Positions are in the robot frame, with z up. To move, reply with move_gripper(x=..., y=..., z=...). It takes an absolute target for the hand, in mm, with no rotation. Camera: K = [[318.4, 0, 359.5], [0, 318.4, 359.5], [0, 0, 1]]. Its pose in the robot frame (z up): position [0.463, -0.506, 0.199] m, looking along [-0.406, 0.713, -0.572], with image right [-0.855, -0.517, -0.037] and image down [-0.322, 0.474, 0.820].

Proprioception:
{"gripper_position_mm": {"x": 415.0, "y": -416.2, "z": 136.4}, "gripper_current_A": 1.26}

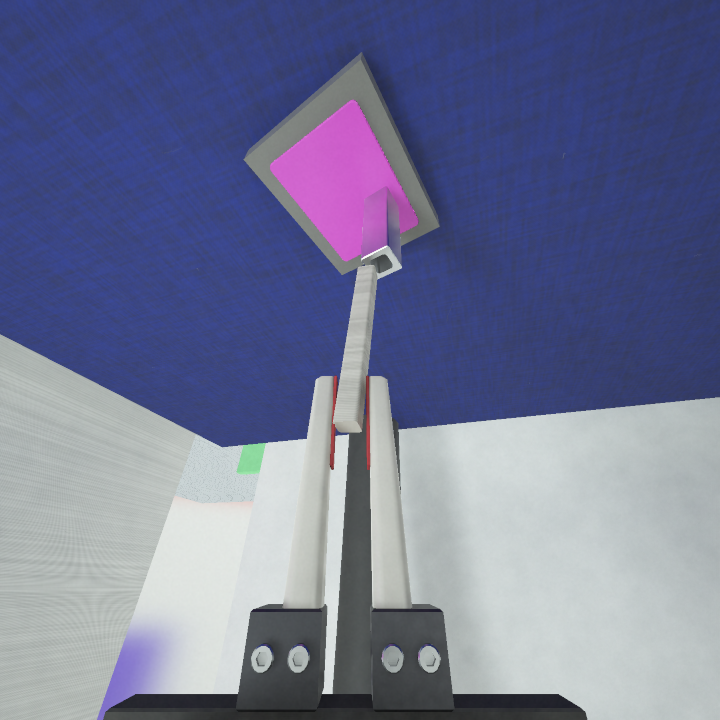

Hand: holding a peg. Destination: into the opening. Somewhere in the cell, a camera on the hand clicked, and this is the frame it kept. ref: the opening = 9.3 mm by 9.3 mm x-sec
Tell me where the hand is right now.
{"x": 415.0, "y": -416.2, "z": 136.4}
